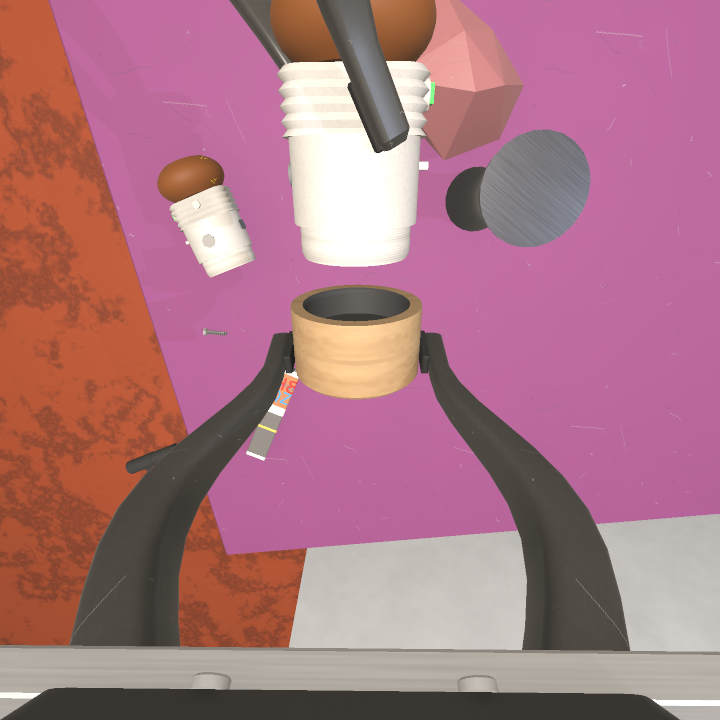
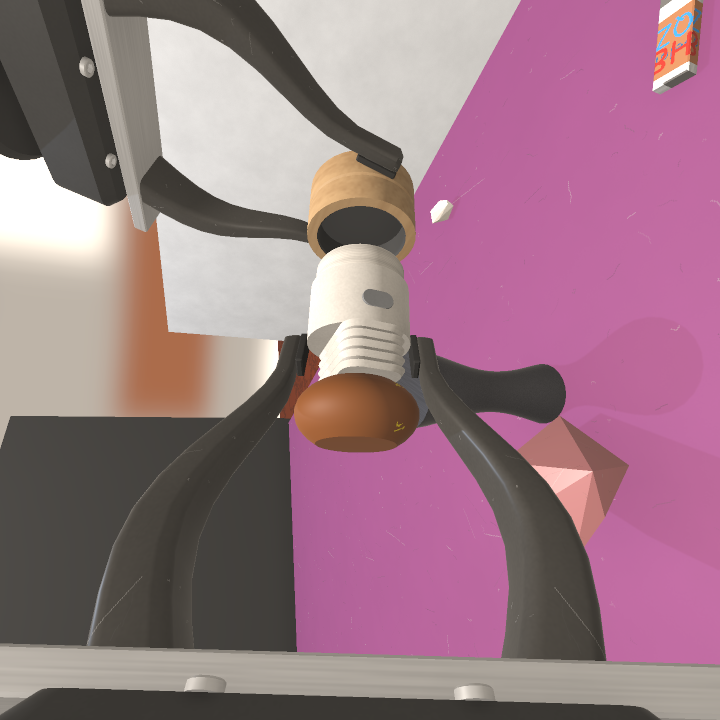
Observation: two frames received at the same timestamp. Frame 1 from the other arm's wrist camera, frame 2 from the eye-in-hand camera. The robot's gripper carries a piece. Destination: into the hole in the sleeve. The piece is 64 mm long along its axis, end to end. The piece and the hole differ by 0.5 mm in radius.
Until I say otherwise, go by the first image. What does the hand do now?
It's lined up and straight, so slide it straight in.
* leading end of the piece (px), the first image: (355, 255)
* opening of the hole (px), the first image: (356, 302)
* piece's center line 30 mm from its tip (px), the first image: (354, 140)
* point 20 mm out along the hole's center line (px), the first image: (355, 236)
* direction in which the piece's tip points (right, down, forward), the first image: [0.01, 0.90, 0.44]
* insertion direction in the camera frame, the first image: [0.01, 0.90, 0.44]
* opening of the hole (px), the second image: (361, 239)
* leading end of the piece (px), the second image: (360, 271)
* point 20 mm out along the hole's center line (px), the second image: (360, 283)
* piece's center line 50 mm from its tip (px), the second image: (357, 401)
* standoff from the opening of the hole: 14.7 mm
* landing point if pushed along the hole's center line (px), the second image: (361, 239)
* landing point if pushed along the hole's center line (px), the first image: (356, 302)
